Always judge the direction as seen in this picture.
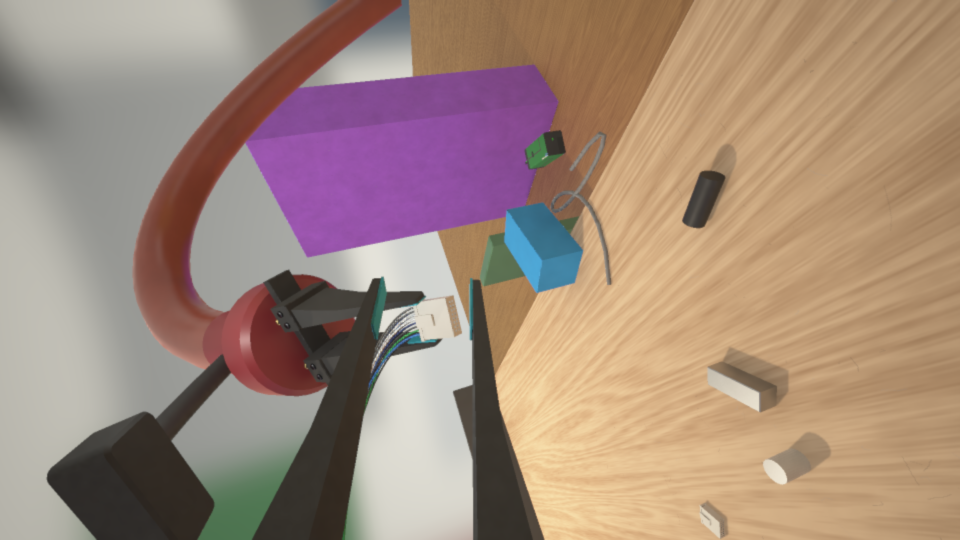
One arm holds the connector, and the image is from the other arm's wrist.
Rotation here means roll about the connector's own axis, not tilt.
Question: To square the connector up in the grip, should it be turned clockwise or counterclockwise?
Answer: Counterclockwise
